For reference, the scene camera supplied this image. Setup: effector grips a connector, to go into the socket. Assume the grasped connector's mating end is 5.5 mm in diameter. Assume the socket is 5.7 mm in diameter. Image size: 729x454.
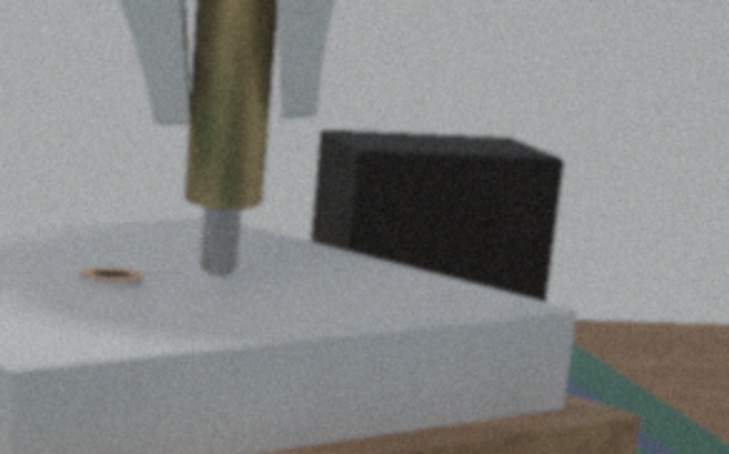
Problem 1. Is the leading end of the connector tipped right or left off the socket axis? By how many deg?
0 degrees
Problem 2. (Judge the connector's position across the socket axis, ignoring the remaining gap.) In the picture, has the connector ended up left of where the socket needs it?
No
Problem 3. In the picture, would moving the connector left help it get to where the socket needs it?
Yes
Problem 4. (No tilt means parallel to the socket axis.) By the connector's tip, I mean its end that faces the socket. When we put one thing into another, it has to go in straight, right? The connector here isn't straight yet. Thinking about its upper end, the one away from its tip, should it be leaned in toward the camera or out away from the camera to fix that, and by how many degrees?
Out away from the camera, 8 degrees.
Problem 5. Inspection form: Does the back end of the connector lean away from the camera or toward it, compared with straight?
The back end leans 8° toward the camera.
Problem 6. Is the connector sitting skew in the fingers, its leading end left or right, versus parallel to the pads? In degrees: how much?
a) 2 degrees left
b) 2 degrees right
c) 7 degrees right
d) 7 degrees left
d
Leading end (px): (218, 272)
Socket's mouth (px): (112, 274)
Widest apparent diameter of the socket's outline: 39 px
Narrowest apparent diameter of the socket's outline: 7 px
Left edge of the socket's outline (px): (92, 272)
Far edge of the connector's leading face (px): (218, 268)
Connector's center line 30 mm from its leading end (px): (232, 64)
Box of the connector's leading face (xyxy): [205, 268, 231, 276]
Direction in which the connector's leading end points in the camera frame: [-0.05, 0.88, 0.48]
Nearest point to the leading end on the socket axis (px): (112, 262)
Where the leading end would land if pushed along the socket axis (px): (217, 283)
